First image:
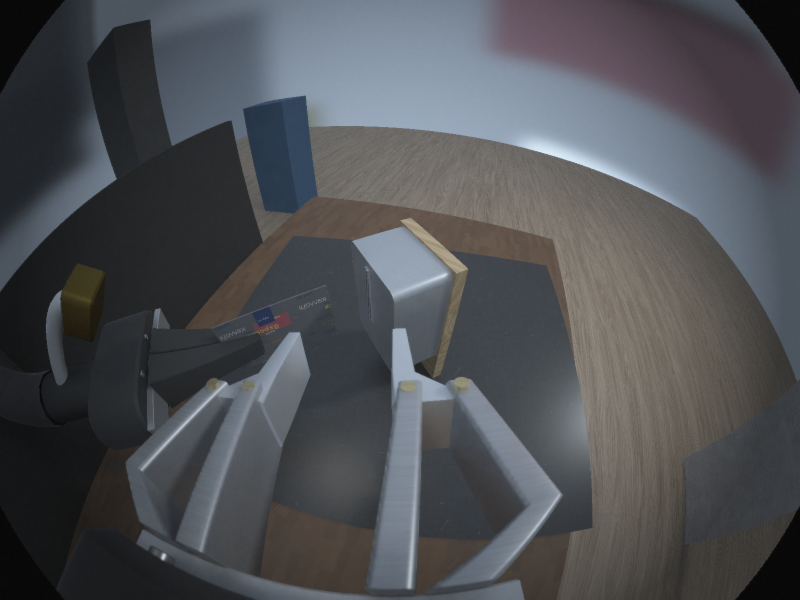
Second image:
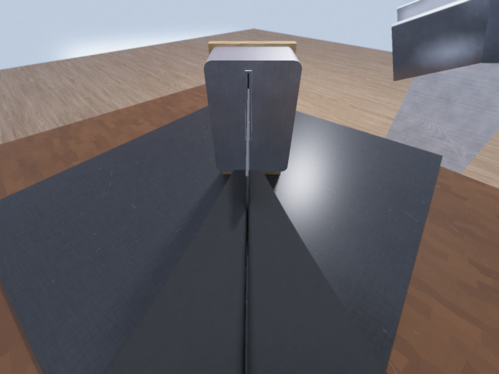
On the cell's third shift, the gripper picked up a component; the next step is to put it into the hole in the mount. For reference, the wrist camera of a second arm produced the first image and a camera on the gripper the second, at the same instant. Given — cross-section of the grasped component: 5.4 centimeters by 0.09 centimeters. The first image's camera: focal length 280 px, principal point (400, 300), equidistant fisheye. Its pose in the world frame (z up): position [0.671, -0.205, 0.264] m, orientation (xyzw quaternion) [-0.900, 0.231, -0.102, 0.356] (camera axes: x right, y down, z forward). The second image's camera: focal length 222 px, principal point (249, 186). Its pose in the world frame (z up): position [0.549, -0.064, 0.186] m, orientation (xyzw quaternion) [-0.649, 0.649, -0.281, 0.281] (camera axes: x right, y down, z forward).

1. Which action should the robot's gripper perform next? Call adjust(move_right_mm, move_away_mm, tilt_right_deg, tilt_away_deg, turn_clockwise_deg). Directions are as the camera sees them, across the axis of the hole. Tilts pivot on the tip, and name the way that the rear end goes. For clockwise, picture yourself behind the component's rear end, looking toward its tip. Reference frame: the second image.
adjust(-0.1, 0.0, 0, 0, 0)
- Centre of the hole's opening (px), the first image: (368, 297)
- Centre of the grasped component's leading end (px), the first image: (332, 311)
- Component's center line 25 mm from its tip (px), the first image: (301, 322)
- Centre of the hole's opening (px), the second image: (248, 109)
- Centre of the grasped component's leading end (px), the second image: (248, 127)
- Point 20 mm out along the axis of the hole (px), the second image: (248, 121)
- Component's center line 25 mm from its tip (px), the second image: (248, 146)
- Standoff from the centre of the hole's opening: 30.0 mm
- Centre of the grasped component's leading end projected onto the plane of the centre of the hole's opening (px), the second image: (248, 109)
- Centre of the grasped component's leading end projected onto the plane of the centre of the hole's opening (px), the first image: (368, 297)
